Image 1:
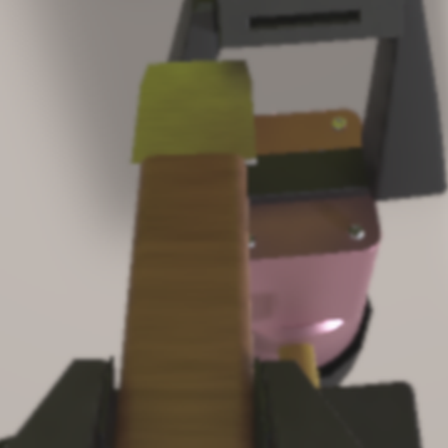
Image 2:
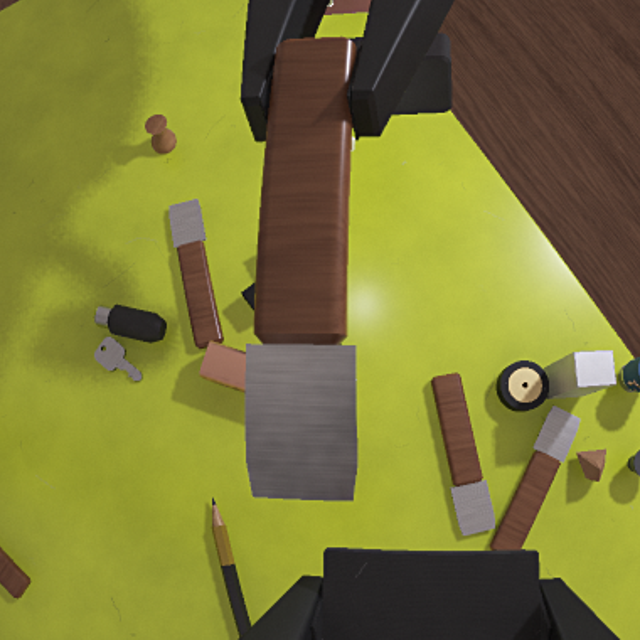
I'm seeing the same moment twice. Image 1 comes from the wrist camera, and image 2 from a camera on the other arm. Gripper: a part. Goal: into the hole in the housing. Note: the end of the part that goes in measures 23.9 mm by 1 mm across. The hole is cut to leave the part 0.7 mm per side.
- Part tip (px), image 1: [196, 62]
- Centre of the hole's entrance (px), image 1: [304, 19]
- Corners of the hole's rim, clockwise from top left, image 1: [249, 18], [358, 10], [358, 20], [249, 28]
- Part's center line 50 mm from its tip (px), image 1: [191, 229]
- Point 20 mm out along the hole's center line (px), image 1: [314, 52]
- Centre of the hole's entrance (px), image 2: [422, 551]
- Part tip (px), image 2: [302, 499]
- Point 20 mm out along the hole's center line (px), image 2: [423, 460]
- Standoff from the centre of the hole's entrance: 10 mm
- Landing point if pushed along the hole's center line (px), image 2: [300, 545]
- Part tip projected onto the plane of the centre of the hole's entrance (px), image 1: [196, 45]

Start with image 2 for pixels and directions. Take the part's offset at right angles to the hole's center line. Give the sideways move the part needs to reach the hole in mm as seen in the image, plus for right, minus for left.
+25 mm

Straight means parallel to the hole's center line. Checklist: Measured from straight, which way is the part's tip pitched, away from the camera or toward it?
The tip is pitched 14° away from the camera.

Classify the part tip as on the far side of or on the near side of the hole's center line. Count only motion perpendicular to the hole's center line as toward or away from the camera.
Near side

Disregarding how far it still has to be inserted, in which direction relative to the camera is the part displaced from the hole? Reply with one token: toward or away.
toward

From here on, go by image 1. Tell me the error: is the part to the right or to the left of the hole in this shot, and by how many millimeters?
To the left, 25 millimeters

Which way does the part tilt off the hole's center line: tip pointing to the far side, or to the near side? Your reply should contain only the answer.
Near side

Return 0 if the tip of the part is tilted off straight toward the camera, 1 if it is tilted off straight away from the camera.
0
